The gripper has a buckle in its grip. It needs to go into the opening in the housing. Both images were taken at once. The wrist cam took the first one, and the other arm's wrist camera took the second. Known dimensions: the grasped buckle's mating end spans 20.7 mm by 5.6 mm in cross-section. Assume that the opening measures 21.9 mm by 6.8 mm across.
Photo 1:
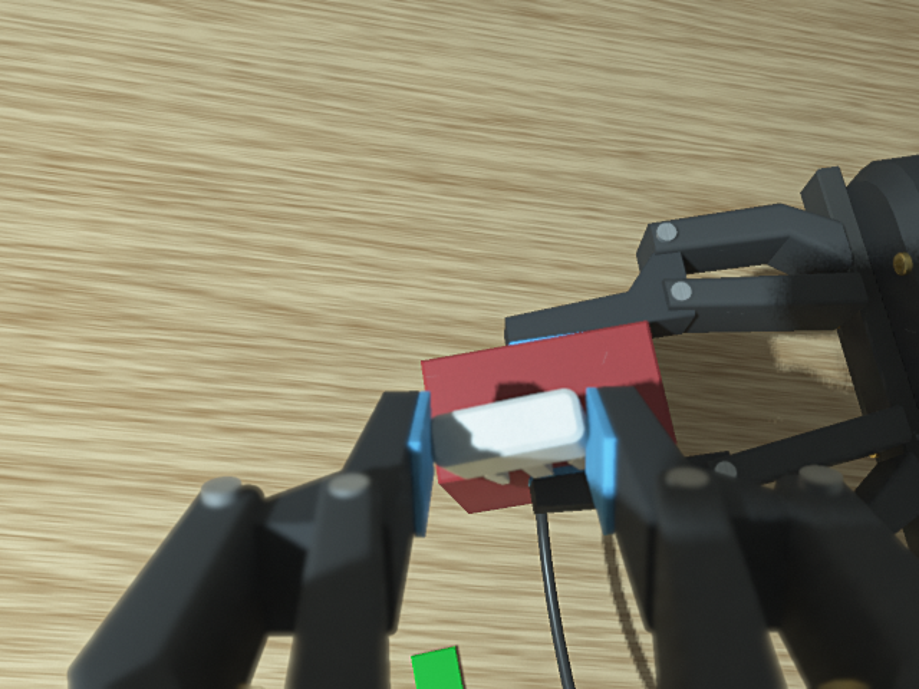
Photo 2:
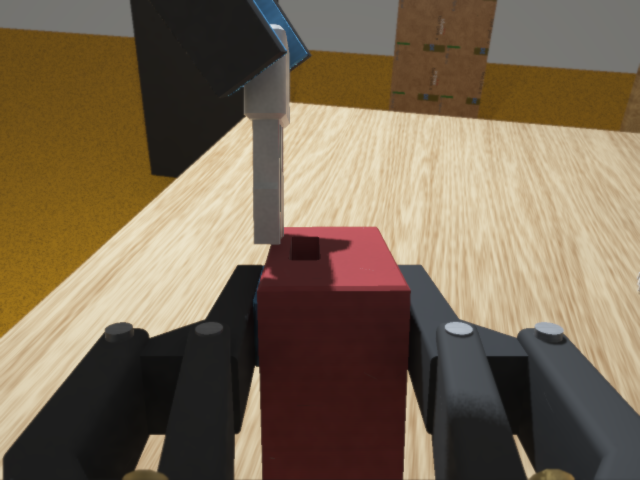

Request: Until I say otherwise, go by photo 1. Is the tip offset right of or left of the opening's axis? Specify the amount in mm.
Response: Right, 1 mm

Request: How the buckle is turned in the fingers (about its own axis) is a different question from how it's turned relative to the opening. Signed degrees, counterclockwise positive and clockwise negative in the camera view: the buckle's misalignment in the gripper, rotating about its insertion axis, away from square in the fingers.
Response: 8°

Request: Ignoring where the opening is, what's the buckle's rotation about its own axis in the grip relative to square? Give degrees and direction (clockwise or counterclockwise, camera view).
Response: 8° counterclockwise

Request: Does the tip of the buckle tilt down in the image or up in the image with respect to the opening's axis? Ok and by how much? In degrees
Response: Up, 1 degree

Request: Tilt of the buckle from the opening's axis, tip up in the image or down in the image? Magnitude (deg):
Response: Up, 1 degree

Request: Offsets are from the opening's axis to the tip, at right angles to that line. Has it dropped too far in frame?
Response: Yes

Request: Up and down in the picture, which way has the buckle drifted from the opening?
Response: Down
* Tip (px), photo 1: (541,463)
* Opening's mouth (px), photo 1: (535,427)
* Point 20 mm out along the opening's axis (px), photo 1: (534,407)
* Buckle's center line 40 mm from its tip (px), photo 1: (507,432)
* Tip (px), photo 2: (269,239)
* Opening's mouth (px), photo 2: (305,247)
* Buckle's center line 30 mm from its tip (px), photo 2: (268,106)
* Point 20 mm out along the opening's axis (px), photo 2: (304,159)
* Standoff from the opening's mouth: 2 mm
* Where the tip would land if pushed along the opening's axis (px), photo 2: (270,247)
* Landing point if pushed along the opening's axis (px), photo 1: (541,464)
